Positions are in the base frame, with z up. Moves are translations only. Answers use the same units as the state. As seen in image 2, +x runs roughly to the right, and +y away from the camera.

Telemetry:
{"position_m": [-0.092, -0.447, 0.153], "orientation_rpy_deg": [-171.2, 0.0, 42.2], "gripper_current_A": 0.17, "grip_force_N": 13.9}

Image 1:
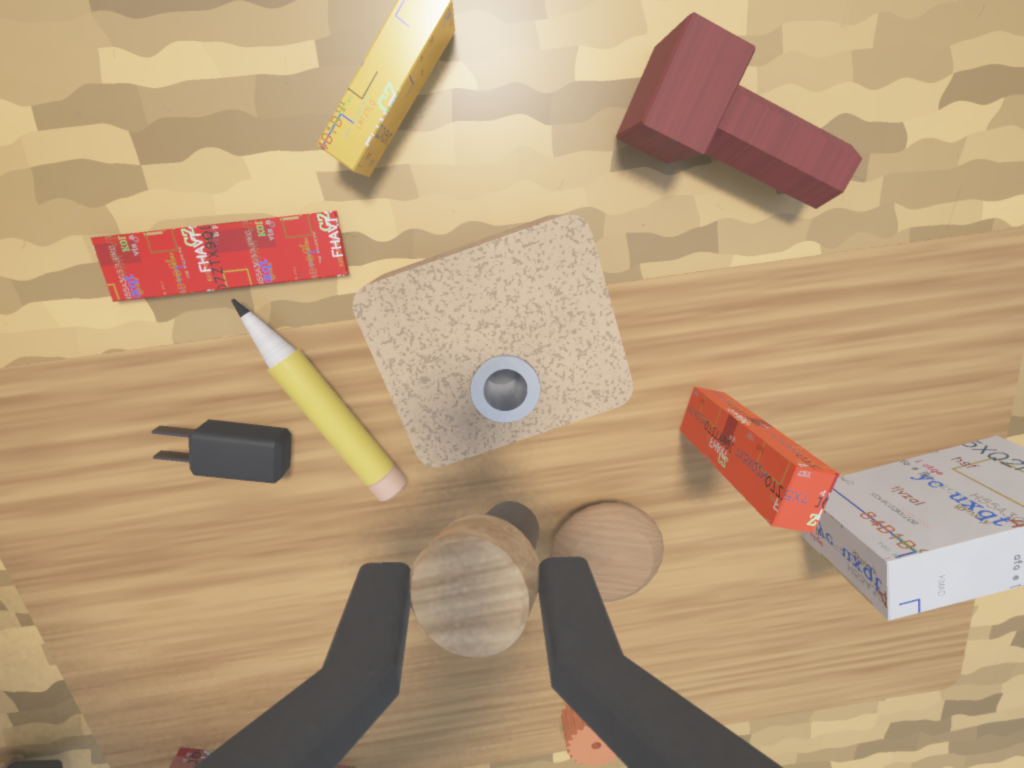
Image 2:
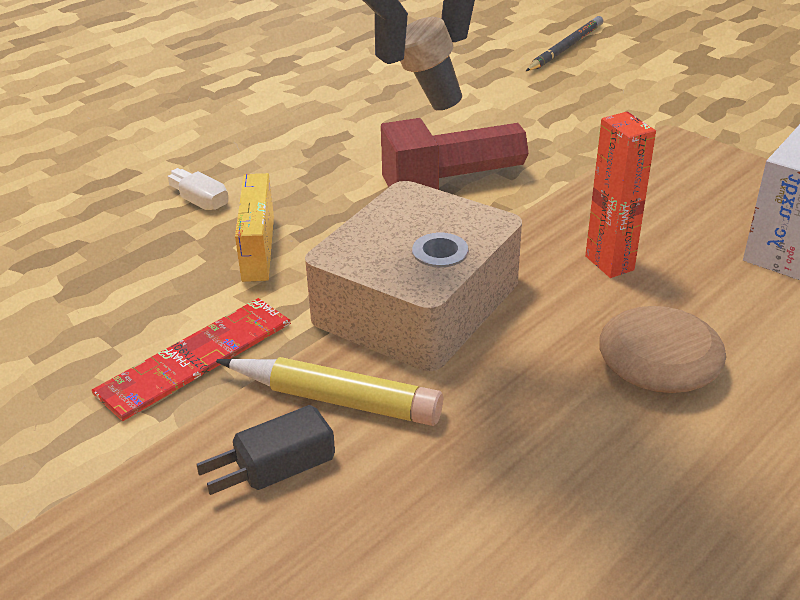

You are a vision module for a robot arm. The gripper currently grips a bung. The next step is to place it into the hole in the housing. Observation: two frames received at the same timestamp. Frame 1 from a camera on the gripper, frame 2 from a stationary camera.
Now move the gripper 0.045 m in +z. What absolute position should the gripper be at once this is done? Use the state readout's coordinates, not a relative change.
[-0.092, -0.447, 0.198]
